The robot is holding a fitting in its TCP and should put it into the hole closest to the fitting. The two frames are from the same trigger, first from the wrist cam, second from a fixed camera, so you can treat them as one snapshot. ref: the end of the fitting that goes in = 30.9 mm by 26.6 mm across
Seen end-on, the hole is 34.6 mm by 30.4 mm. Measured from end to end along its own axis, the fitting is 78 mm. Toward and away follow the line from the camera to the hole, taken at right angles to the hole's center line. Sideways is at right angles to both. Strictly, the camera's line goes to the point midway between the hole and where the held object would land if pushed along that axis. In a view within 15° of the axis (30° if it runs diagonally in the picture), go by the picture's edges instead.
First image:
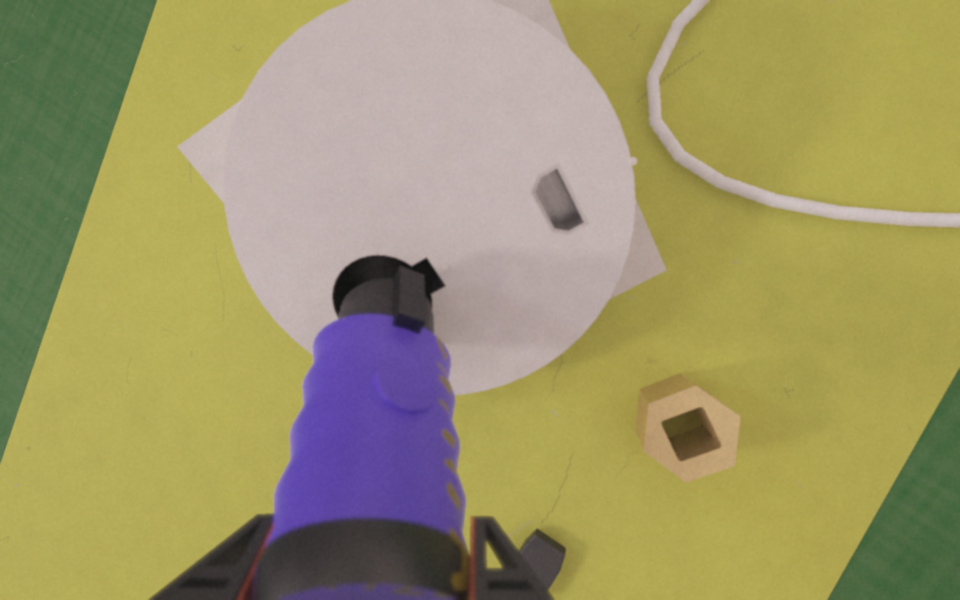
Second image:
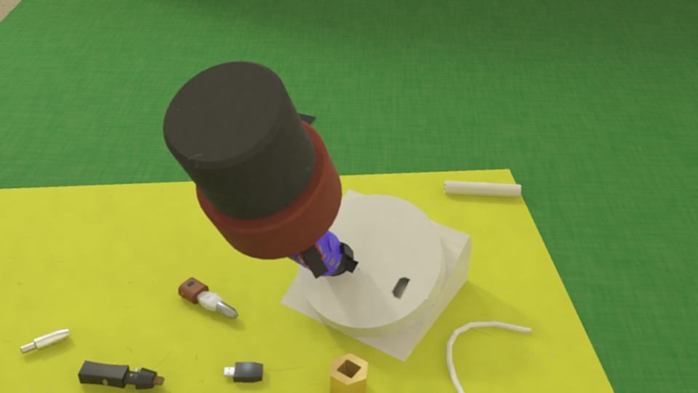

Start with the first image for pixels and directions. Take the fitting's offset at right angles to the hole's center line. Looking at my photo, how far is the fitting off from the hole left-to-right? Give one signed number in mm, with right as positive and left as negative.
+2.7 mm

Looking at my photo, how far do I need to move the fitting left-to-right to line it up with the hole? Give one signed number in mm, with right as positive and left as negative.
-2.7 mm

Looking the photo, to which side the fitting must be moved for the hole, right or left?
Left

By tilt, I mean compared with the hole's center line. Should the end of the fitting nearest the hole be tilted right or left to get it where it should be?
right

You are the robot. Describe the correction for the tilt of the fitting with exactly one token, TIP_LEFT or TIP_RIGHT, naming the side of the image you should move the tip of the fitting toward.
TIP_RIGHT

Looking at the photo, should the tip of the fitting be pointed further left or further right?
It should be pointed further right.

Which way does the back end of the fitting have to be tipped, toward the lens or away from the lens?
Toward the lens

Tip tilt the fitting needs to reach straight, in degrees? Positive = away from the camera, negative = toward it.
+8°

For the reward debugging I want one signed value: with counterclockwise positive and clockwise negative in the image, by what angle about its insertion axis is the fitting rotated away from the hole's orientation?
31°

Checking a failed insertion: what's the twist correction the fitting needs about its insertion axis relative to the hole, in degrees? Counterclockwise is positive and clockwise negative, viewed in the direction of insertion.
-31°
